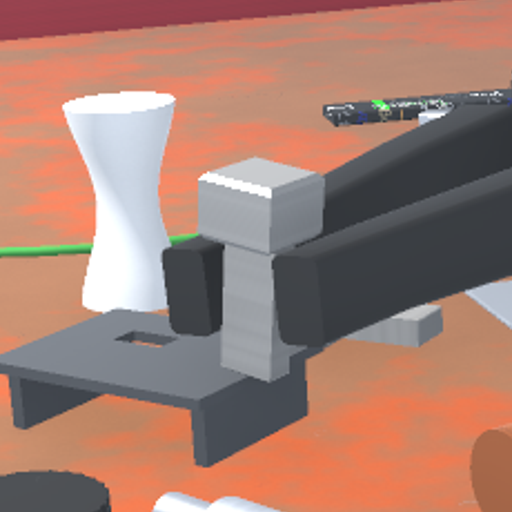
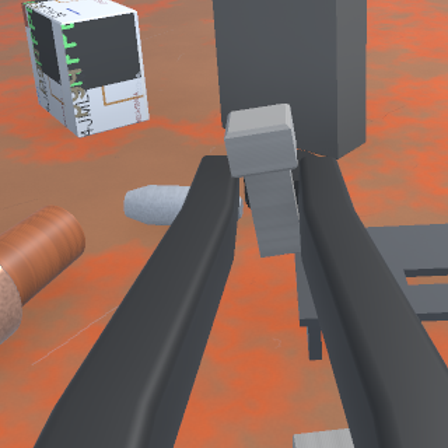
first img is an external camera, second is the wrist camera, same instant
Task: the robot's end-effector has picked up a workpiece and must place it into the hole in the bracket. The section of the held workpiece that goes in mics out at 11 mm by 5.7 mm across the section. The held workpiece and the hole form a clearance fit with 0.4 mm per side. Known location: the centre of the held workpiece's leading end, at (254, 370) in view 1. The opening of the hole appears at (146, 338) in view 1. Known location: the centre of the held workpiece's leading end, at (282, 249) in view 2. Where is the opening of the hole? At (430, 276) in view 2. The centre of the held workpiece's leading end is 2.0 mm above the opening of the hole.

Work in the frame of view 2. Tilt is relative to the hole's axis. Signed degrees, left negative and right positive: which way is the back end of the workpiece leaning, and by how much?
-7.1°

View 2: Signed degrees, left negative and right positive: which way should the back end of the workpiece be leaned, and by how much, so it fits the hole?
+7.1°

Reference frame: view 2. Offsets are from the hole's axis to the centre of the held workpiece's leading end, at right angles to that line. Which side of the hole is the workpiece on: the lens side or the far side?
the far side

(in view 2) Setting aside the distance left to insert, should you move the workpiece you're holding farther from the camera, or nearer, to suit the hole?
Nearer
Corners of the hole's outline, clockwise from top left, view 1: (112, 339), (133, 330), (180, 338), (159, 347)
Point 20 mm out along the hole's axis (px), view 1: (137, 237)
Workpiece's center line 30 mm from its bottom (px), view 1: (260, 208)
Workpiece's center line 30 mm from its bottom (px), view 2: (262, 141)
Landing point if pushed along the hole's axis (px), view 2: (282, 256)
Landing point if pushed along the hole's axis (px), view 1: (255, 381)

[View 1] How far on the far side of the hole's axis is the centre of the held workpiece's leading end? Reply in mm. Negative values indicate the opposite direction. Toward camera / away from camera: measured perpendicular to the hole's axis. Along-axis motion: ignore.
-31.4

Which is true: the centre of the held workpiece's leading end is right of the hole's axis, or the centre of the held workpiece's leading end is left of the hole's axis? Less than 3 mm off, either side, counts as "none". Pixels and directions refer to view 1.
Right

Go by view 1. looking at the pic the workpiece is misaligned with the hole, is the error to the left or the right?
to the right
